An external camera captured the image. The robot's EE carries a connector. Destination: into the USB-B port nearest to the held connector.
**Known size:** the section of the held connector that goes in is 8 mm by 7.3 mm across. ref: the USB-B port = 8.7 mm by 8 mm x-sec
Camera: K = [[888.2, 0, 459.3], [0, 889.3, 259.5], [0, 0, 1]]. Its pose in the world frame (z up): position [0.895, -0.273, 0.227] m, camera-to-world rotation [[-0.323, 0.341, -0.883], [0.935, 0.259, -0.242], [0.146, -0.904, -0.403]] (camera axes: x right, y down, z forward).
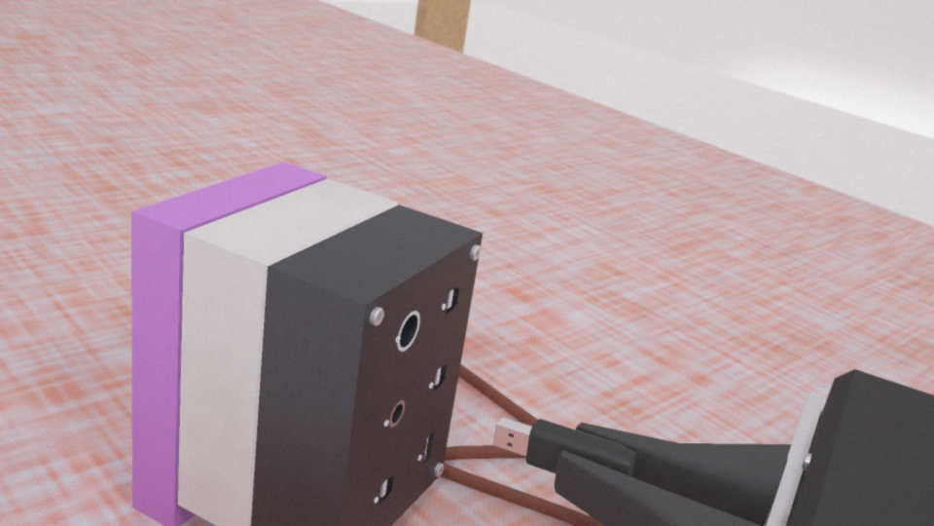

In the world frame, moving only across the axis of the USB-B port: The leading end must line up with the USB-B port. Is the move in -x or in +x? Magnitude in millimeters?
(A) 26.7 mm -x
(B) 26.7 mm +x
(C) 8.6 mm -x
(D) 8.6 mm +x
C
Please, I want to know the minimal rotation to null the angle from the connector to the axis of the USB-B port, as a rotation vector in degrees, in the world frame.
[-4, 1, -3]
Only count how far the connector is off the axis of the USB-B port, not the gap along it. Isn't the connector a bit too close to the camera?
Yes
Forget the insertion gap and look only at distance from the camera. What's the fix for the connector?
Move it away from the camera.
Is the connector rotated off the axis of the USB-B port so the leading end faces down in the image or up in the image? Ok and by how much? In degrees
4° down
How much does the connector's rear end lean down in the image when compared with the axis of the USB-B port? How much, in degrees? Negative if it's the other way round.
-4
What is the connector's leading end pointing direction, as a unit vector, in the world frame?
[-0.11, -0.99, -0.06]
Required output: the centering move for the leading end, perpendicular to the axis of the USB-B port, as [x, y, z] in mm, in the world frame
[-8.6, 1.3, 4.5]
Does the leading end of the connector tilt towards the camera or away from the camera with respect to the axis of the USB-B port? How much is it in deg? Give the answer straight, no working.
0°
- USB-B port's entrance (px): (440,377)
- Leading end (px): (498,429)
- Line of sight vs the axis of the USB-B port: 69°
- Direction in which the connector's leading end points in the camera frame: [-0.90, -0.24, 0.36]
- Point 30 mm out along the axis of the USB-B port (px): (517,409)
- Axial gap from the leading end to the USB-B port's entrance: 28.0 mm
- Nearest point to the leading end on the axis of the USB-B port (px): (511,406)
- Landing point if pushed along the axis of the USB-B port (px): (426,398)
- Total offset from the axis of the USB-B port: 9.8 mm
